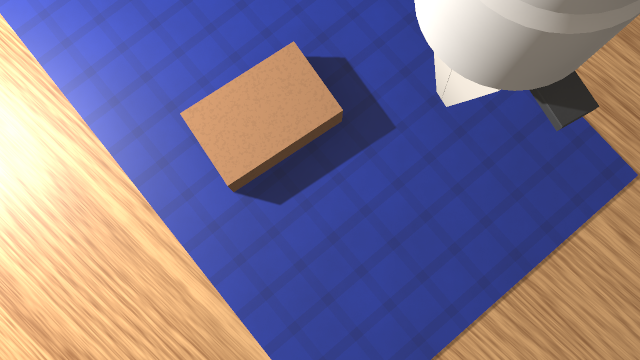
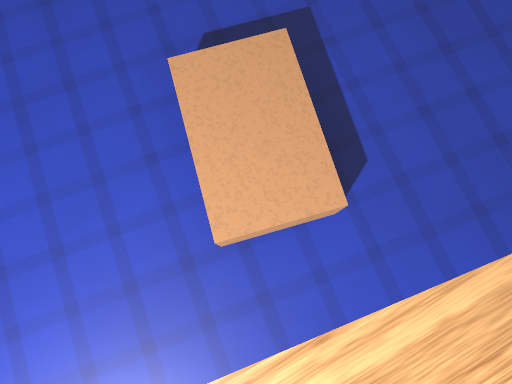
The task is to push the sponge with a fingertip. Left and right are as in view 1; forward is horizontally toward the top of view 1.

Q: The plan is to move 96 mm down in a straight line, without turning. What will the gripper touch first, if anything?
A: Nothing
